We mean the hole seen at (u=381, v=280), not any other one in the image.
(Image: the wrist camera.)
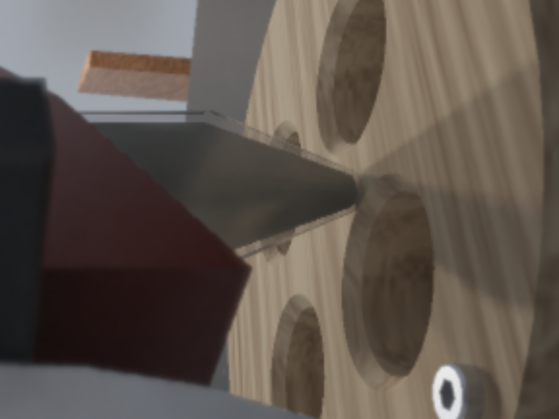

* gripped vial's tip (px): (353, 190)
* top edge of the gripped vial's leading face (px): (353, 170)
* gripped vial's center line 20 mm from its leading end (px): (211, 190)
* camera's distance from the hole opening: 11.8 cm

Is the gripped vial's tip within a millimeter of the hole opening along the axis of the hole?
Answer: yes
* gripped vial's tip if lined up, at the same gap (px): (377, 280)
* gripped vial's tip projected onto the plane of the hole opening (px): (358, 191)

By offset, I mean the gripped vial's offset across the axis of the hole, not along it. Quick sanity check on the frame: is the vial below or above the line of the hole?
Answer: Above

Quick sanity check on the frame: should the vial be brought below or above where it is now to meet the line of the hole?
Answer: Below

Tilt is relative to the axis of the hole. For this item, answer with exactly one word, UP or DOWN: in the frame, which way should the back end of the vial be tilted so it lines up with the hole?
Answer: UP

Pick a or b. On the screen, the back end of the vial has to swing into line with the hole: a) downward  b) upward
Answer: b

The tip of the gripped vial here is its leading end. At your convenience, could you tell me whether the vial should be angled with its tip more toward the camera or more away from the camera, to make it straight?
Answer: Toward

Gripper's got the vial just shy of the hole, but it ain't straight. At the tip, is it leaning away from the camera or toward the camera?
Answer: Away

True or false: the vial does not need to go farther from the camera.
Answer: True

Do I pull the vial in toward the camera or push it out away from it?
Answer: Pull it in toward the camera, 10.4 mm.
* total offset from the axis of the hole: 15.5 mm
